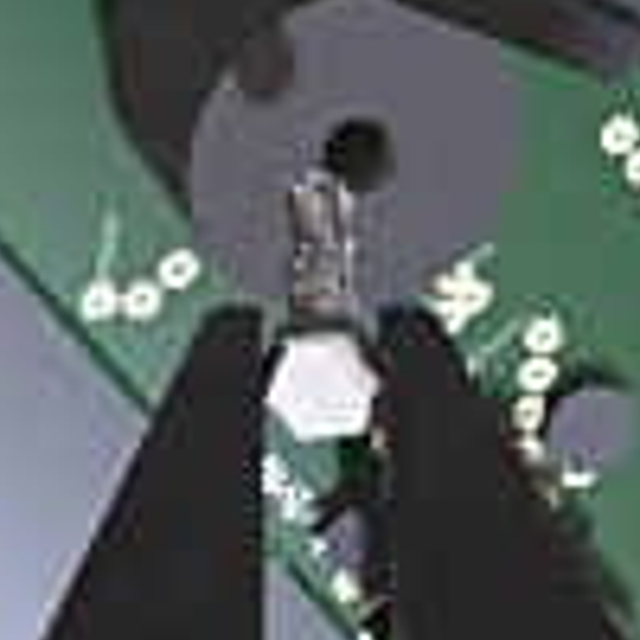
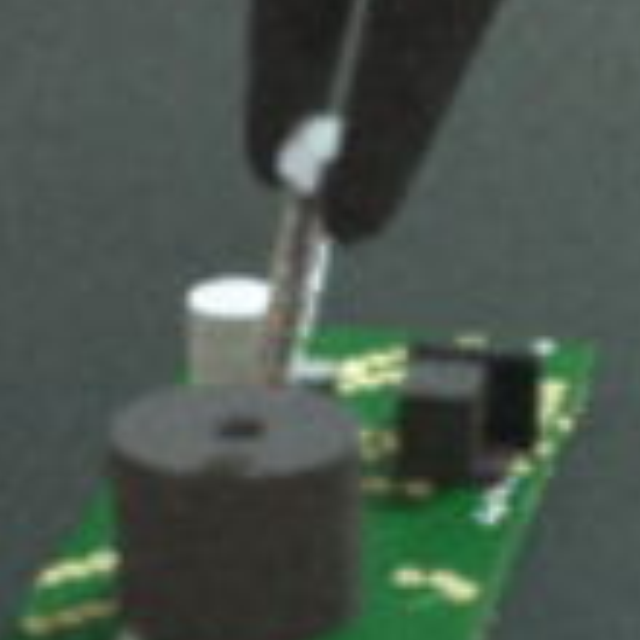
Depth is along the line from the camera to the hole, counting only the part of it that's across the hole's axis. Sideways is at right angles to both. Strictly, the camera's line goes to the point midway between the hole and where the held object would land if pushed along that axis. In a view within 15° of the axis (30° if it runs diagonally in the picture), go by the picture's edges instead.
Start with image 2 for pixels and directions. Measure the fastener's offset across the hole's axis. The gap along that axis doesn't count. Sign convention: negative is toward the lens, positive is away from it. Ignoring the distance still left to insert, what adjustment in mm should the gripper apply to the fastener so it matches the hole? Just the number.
3.0
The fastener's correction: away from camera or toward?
Away from the camera.
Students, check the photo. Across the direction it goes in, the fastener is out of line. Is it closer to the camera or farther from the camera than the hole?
Closer
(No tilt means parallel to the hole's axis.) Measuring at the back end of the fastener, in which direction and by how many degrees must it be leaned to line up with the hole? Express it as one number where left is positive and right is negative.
+11.1°
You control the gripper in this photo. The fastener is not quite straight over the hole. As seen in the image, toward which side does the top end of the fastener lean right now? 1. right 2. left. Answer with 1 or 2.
1
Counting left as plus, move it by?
2.2 mm
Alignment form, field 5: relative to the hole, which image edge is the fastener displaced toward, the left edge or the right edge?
Right edge
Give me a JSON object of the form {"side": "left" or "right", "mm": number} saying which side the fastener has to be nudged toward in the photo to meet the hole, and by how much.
{"side": "left", "mm": 2.2}
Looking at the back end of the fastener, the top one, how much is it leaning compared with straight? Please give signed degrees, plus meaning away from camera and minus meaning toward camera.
-15.8°
